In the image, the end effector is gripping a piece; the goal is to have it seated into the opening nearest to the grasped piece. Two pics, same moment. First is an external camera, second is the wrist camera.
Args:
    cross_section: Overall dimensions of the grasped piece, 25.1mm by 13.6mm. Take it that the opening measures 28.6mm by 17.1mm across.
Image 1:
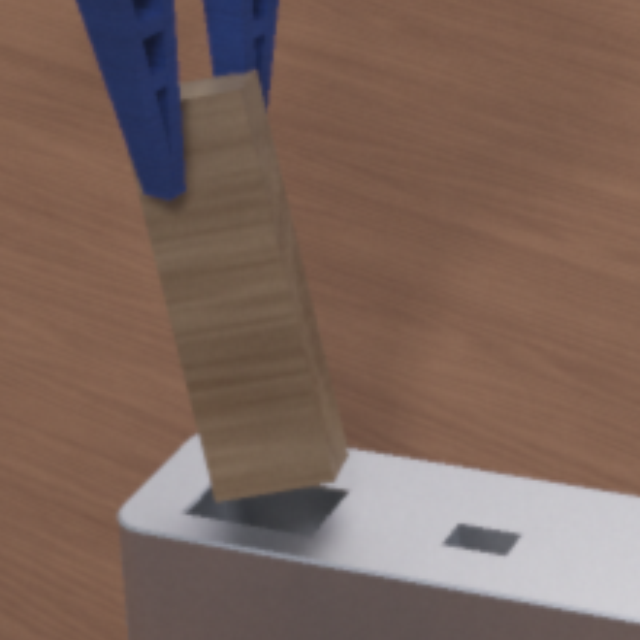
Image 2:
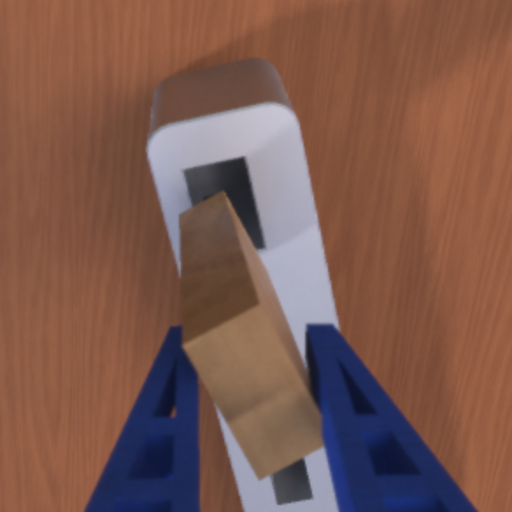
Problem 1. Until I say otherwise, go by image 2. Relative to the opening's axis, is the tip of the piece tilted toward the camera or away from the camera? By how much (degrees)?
away, 13°
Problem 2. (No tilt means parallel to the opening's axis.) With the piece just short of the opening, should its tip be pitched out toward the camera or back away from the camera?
Out toward the camera
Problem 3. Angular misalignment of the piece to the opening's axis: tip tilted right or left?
left
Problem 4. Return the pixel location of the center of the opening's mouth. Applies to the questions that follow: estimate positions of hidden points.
(224, 210)
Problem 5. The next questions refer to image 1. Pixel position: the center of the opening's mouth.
(266, 501)
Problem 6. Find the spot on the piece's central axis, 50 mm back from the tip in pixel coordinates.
(226, 250)
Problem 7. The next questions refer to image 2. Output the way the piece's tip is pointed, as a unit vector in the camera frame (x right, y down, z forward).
[-0.03, -0.09, 1.00]
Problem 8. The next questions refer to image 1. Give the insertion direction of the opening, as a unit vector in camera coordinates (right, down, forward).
[0.00, 0.95, 0.32]
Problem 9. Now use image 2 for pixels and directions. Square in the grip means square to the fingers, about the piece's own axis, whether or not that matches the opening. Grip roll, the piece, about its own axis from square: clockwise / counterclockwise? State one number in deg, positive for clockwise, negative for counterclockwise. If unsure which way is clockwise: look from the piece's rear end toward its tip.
-28
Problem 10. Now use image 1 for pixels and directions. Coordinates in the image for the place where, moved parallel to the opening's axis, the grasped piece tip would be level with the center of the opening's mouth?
(285, 510)
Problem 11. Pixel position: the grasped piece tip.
(282, 478)
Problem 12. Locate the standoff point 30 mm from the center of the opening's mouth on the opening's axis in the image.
(257, 373)
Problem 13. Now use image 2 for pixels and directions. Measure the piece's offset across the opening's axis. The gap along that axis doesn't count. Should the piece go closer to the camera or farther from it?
Closer
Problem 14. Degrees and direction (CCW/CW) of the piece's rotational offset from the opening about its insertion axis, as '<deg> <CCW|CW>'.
15 CCW
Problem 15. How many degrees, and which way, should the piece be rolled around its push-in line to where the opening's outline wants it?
15° clockwise.
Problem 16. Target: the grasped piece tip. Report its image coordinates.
(223, 242)
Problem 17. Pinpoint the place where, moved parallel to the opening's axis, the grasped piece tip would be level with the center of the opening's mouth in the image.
(222, 228)
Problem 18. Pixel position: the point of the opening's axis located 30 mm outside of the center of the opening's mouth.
(230, 268)
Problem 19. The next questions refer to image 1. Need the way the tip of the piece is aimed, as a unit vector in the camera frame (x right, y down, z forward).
[0.19, 0.96, 0.19]
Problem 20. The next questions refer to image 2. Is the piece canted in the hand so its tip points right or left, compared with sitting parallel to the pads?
left
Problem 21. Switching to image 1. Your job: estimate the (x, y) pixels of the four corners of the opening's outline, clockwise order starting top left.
(224, 470), (347, 491), (310, 534), (184, 512)
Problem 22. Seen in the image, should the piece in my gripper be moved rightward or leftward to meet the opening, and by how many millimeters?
Leftward, 4 mm
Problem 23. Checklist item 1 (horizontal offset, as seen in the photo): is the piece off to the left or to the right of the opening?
Right
